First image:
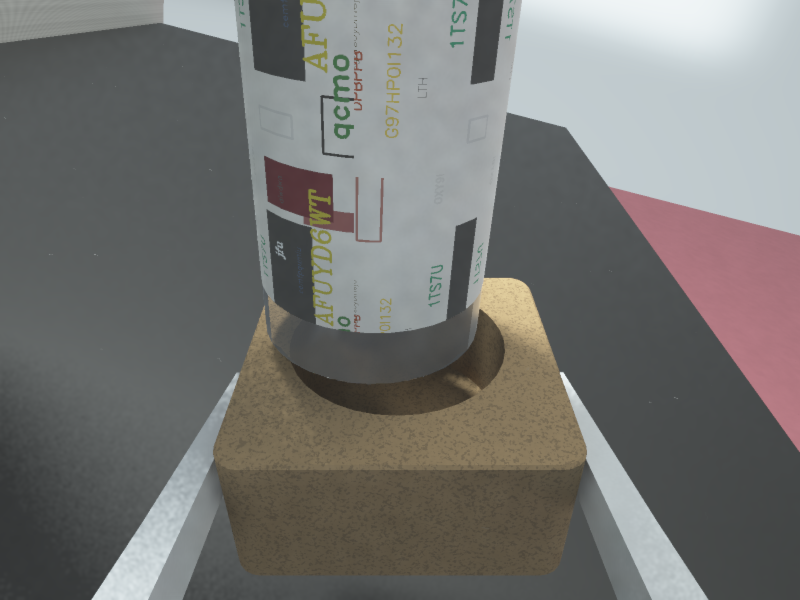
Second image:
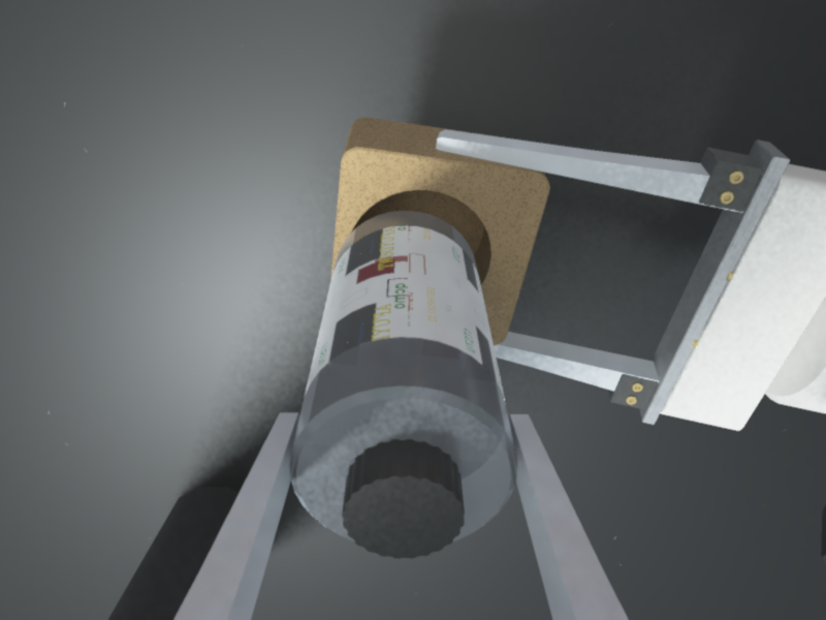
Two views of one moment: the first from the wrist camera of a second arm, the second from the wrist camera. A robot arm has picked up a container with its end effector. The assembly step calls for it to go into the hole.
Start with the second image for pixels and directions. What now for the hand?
Swing the container's rear end 2.5° further from the camera, pivoting on its leading end. Move the container 5.7 mm to the right and 6.3 mm nearer to the camera. Then push it straight in.
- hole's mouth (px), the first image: [397, 340]
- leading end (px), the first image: [372, 320]
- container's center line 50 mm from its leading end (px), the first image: [375, 149]
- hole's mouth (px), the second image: [419, 257]
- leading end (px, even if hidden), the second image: [405, 275]
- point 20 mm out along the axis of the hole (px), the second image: [419, 282]
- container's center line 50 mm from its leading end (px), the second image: [405, 342]
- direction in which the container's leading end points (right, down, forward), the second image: [-0.01, -0.52, 0.85]
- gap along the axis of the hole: 3.4 mm
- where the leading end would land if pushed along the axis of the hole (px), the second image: [405, 271]
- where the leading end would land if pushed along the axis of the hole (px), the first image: [372, 330]
